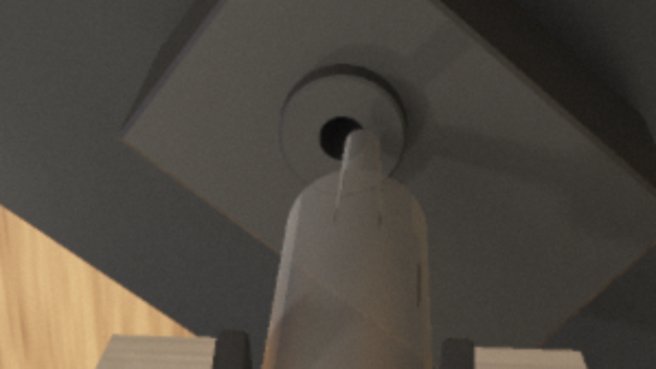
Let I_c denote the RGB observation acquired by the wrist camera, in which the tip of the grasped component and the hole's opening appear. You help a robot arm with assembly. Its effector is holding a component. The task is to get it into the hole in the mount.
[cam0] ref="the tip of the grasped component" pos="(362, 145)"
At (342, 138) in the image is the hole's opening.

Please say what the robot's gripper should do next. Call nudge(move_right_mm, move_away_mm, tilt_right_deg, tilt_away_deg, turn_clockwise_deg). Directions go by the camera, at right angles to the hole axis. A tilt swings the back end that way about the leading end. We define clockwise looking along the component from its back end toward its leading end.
nudge(-2.3, 0.9, 0, 0, 0)
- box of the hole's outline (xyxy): [318, 116, 366, 160]
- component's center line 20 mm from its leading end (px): (356, 233)
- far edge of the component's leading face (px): (361, 161)
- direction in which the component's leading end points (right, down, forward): [0.04, -0.58, 0.81]
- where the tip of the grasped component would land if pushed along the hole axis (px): (363, 132)
